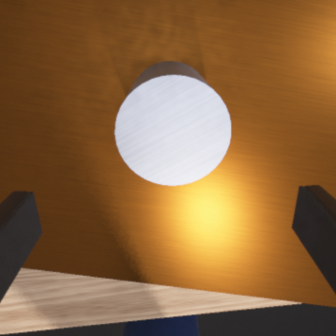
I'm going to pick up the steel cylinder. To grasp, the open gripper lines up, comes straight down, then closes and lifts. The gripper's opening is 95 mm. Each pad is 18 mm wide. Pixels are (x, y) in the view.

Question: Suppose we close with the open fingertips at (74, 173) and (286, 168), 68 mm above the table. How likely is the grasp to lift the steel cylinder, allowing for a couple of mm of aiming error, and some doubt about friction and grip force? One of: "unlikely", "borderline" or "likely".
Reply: unlikely
